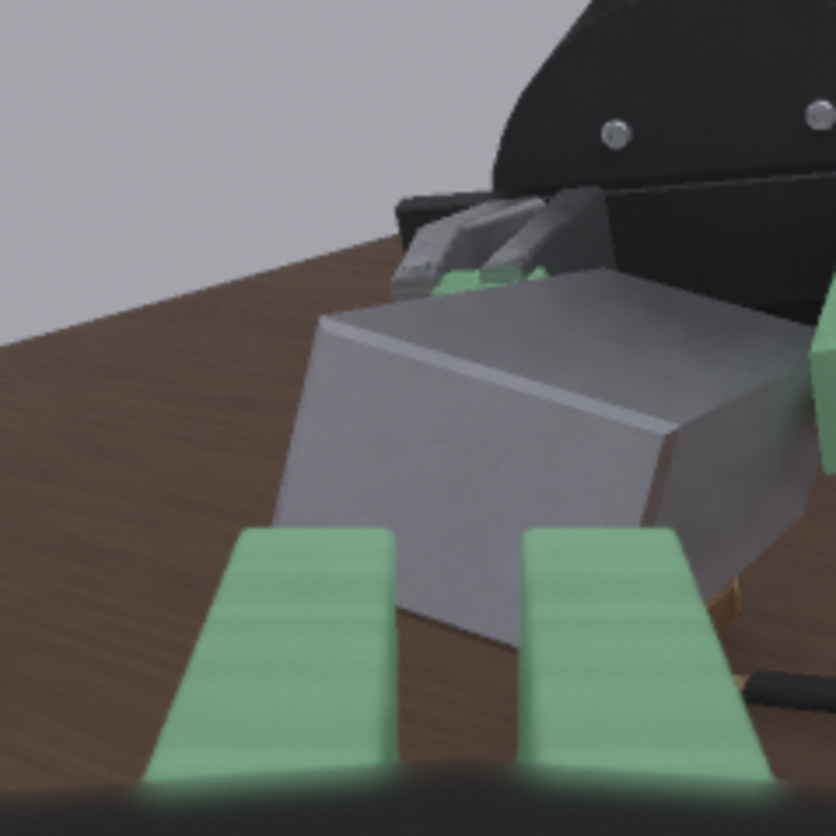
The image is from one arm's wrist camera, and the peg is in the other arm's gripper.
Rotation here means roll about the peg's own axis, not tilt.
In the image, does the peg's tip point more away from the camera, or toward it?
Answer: toward
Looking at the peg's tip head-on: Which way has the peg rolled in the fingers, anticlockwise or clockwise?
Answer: clockwise
